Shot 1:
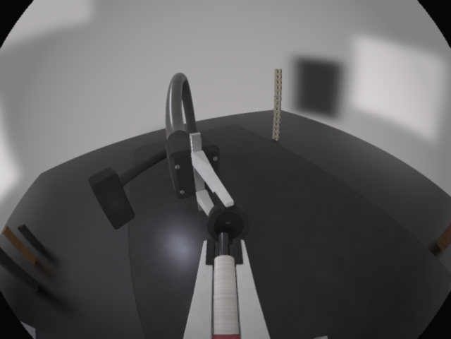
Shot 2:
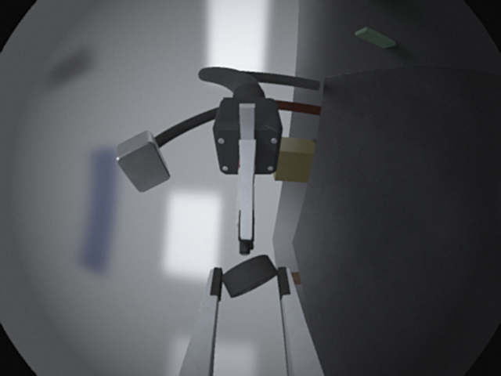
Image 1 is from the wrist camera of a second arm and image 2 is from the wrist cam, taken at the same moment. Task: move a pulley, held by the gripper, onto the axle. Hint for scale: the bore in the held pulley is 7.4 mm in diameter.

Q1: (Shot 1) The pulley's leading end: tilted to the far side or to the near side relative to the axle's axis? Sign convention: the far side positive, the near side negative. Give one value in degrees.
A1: -28
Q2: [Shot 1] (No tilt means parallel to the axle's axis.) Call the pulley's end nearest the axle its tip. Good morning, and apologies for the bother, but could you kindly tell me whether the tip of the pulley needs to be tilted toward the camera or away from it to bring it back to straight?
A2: Away
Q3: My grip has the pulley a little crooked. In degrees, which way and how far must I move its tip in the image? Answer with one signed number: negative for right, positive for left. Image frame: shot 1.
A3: 3°
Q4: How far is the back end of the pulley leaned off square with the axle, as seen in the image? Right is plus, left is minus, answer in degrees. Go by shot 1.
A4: -3°
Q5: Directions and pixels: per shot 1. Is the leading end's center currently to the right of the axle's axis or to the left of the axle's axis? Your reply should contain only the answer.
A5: right
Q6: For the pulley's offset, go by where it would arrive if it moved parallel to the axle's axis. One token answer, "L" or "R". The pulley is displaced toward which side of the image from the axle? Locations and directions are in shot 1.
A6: R
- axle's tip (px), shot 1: [223, 234]
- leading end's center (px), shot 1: [228, 226]
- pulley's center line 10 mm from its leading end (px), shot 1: [227, 221]
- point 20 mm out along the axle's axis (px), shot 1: [223, 214]
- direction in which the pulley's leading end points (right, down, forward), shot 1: [0.06, 0.04, -1.00]
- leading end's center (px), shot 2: [244, 267]
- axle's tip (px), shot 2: [244, 254]
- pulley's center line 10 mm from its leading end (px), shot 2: [252, 281]
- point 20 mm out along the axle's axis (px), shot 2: [244, 286]
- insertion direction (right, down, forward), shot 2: [0.00, -0.81, 0.59]
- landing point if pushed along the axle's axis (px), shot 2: [244, 256]
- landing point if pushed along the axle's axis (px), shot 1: [229, 234]
